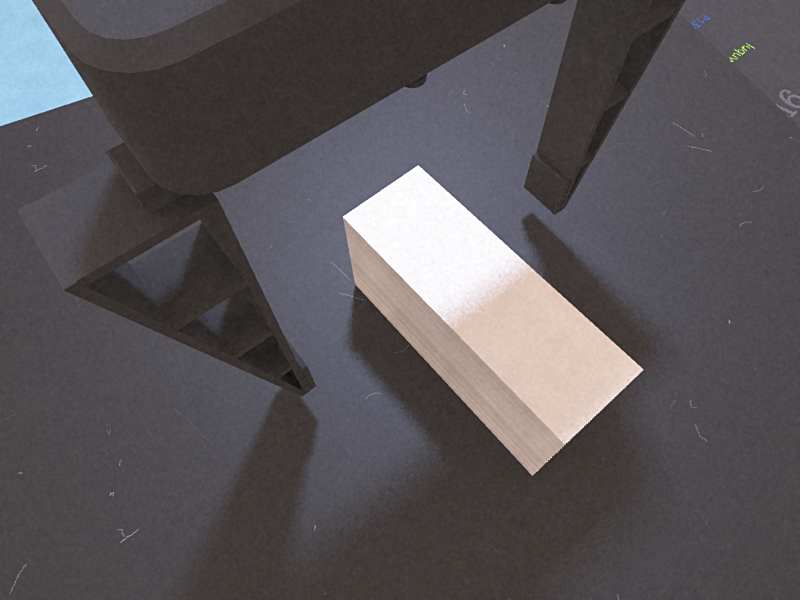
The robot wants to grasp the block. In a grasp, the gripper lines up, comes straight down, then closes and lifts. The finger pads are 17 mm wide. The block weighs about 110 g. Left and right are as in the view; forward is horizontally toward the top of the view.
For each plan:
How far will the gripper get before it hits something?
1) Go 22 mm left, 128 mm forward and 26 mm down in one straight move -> About 63 mm
